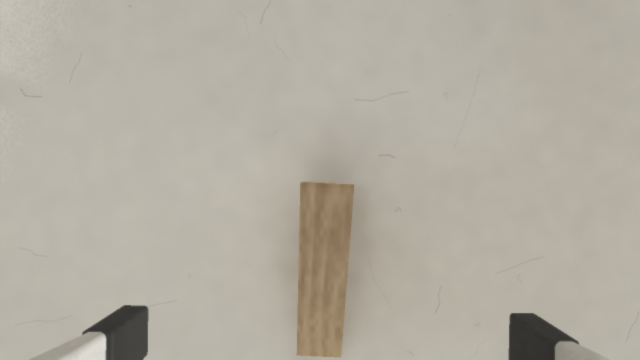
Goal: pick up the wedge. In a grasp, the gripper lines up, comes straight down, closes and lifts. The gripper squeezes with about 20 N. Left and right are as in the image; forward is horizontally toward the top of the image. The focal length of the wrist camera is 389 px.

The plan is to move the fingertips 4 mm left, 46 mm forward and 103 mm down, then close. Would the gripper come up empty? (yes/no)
no

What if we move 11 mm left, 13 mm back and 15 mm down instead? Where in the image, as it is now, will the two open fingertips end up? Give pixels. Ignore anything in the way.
(135, 350) and (451, 356)

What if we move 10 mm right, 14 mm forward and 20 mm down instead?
(203, 268) and (509, 273)

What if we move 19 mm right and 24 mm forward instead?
(211, 249) and (571, 256)

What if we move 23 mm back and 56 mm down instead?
(205, 333) and (446, 338)
